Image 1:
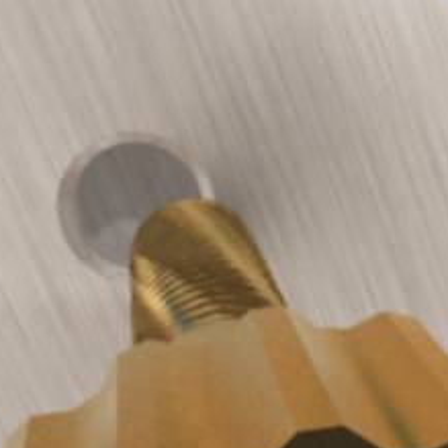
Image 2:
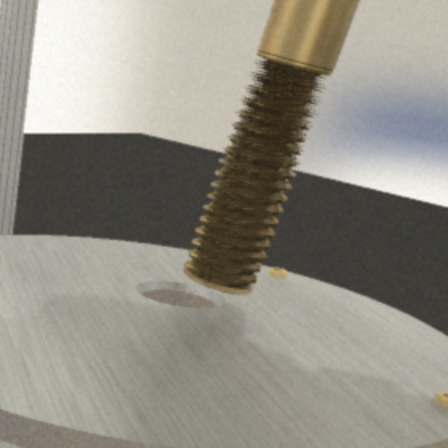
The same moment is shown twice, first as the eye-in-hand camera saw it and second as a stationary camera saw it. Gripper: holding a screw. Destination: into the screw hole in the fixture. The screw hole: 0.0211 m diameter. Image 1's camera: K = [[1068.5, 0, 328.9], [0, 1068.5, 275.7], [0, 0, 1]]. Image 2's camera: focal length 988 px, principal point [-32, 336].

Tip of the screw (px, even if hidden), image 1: [192, 259]
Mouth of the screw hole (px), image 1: [136, 209]
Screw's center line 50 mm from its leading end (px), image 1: [223, 376]
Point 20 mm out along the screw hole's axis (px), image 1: [117, 240]
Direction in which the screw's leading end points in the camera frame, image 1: [-0.19, -0.27, 0.94]
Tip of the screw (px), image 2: [217, 281]
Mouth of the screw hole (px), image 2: [179, 294]
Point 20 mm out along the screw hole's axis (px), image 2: [192, 224]
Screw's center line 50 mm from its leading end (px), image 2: [281, 98]
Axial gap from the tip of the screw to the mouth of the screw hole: 7 mm
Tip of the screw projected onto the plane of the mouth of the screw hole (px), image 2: [212, 305]
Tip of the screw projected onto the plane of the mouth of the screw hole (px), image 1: [196, 247]
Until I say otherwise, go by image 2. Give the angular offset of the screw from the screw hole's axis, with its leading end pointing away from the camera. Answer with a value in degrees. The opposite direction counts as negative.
0
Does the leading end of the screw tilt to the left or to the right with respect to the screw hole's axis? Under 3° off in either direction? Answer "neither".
Left
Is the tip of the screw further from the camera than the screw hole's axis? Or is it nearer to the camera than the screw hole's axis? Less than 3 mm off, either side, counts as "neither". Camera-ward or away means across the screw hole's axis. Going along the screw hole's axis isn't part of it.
Nearer
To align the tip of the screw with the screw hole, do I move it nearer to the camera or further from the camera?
Further
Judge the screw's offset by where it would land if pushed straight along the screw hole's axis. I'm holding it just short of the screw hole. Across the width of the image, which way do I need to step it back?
To the left.
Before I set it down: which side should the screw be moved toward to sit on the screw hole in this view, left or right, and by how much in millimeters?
Left, 9 millimeters
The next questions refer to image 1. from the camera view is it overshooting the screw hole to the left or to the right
to the right
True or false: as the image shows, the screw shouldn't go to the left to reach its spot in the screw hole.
False
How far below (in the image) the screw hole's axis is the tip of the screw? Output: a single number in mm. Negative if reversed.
6
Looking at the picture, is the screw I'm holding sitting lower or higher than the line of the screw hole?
lower
